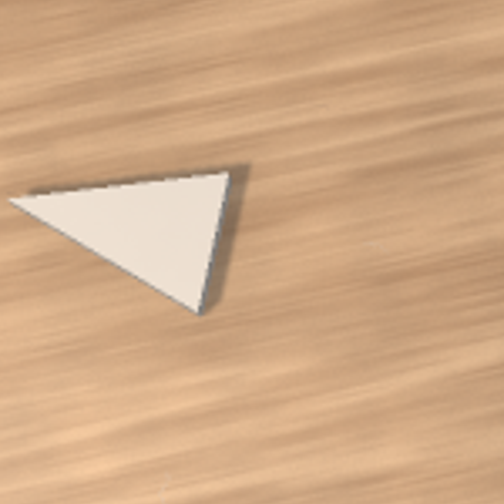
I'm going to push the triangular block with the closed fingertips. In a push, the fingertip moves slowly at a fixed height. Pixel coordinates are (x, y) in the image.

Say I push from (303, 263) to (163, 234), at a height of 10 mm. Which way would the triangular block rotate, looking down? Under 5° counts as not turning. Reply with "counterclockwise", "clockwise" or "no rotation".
no rotation
